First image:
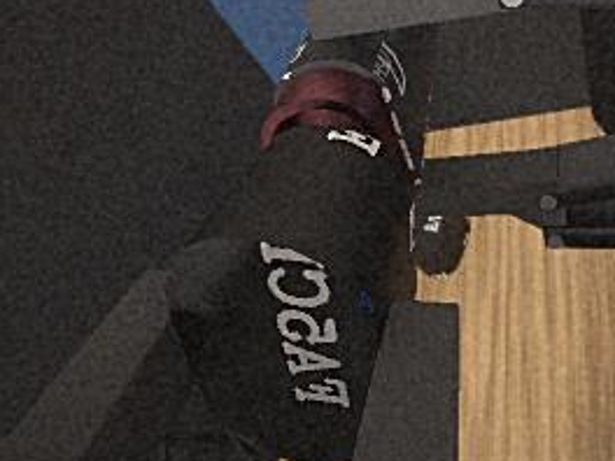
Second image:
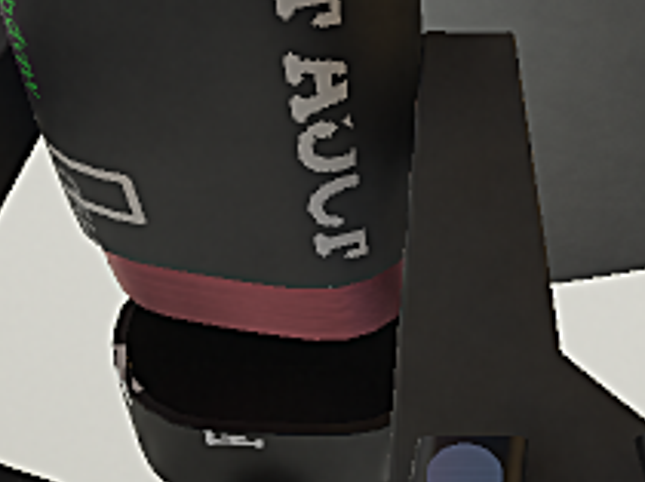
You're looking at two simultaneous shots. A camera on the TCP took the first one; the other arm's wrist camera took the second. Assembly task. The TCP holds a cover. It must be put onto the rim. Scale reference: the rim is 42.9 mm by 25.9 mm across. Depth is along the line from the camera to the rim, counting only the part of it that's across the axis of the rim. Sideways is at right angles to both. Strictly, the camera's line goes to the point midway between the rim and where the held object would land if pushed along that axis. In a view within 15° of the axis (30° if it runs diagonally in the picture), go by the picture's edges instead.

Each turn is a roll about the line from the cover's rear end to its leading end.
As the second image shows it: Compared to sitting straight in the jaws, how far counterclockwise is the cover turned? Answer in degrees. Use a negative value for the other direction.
0
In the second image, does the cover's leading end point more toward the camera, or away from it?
toward
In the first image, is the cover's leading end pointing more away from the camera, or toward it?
away
